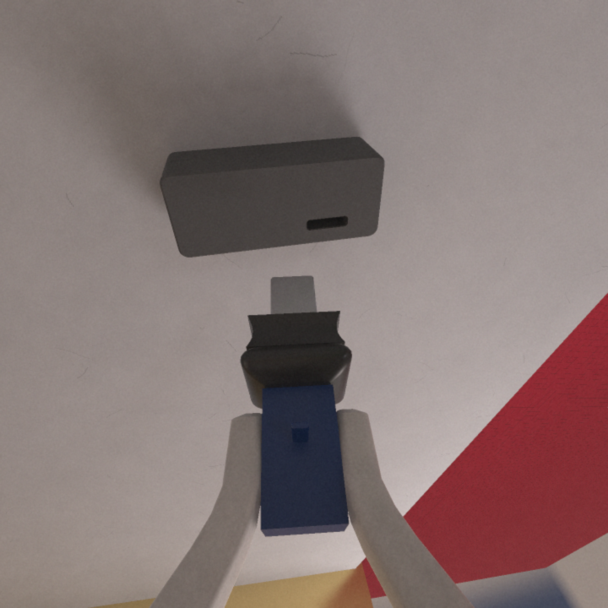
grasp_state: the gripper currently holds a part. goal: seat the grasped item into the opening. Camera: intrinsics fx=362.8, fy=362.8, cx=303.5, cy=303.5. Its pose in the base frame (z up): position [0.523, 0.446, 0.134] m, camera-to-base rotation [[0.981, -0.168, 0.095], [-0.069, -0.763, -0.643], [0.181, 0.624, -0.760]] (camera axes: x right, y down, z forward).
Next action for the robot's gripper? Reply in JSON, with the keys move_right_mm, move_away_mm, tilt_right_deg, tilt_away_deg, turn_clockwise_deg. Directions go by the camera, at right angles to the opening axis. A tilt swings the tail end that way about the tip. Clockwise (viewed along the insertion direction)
{"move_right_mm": 18.8, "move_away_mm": -1.9, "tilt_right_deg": 10, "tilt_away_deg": -9, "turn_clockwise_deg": 0}
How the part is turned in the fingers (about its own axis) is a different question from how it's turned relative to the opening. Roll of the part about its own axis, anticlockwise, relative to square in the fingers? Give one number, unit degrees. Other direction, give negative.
0
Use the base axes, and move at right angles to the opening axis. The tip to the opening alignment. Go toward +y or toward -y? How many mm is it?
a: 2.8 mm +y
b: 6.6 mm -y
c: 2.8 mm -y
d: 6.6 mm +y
d
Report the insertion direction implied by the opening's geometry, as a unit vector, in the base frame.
[0.00, 0.00, -1.00]
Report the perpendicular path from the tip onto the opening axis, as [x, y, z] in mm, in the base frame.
[17.7, 6.6, 0.0]
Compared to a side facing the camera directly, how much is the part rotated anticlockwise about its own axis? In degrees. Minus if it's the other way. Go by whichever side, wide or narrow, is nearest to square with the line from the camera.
0
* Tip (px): (292, 278)
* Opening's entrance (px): (327, 223)
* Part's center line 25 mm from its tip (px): (295, 341)
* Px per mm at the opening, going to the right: 2.7
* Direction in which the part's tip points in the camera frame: [-0.06, -0.78, 0.62]
